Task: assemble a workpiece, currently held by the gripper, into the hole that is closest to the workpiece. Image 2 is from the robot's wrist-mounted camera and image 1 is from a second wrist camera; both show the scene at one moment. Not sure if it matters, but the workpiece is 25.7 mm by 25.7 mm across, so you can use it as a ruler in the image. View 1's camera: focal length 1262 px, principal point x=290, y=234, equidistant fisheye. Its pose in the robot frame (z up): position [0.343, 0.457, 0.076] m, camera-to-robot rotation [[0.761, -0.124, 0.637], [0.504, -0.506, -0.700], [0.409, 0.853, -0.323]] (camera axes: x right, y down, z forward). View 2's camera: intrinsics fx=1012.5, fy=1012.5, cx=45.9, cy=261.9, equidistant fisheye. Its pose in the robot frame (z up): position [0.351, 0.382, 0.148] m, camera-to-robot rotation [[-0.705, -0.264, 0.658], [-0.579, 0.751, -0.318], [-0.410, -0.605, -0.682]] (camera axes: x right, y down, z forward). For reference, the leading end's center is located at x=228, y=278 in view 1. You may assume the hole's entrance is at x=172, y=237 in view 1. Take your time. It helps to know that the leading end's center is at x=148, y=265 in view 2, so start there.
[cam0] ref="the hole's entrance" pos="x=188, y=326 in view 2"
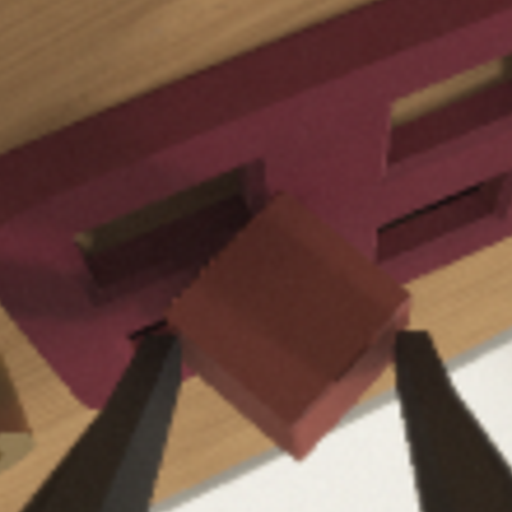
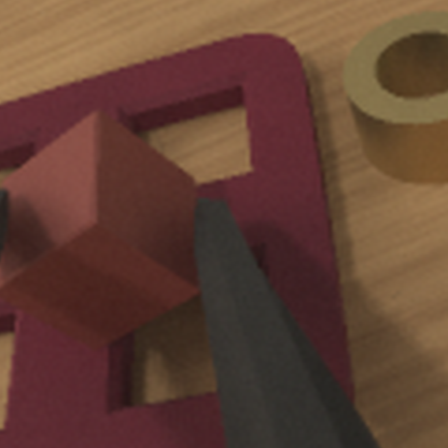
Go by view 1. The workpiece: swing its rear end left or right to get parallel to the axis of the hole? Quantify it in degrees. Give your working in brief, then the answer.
Leading end at x=228, y=278
20 mm back along its center line: x=326, y=361
If it were straight, that would be at x=281, y=394
The difference has a component of 54.4 px right
At about 6.7 px/mm, that's 54.4 / 6.7 = 8.1 mm
Its rear end leans asin(8.1 / 20) = 24° that way, so its leading end points left
So: left, 24°

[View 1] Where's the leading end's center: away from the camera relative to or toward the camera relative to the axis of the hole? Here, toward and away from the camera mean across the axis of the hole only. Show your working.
View 1: leading end at x=228, y=278, hole at x=172, y=237
View 2: leading end at x=148, y=265, hole at x=188, y=326
Let g be the gap along the axis, d the offset away from view 1's camera, and s the offset to the right in view 1
s ≈ 5.2 mm
In view 1 it looks 9.2 mm out along the axis: 0.93 g + 0.36 d - 0.01 s = 9.2
In view 2 it looks 13.2 mm out along the axis: 0.64 g + 0.73 d + 0.25 s = 13.2
Solving: g = 5.5 mm, d = 11.5 mm
So: away

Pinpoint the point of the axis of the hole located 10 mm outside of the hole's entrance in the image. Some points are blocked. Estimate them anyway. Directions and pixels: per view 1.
x=199, y=297

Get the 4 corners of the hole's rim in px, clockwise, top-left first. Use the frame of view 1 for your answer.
x=72, y=242, x=251, y=166, x=259, y=233, x=103, y=300

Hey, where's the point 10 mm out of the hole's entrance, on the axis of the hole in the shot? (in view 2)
x=170, y=293

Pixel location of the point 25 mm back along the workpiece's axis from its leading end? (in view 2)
x=45, y=200

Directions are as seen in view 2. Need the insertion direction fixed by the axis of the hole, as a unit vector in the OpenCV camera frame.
[0.41, 0.60, 0.68]

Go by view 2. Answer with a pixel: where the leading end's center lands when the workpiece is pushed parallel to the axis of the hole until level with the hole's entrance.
x=158, y=283

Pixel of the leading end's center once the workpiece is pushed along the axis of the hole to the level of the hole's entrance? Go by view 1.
x=214, y=247

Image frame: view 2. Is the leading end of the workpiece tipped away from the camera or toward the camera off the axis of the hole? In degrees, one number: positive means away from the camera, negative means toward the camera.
-8

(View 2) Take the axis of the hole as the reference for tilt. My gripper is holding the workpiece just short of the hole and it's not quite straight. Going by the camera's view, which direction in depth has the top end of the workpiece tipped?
Away from the camera

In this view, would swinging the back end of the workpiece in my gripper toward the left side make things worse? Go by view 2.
Yes

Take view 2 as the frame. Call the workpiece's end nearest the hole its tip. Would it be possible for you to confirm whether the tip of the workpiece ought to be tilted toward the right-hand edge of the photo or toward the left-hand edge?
It ought to be tilted toward the left-hand edge.
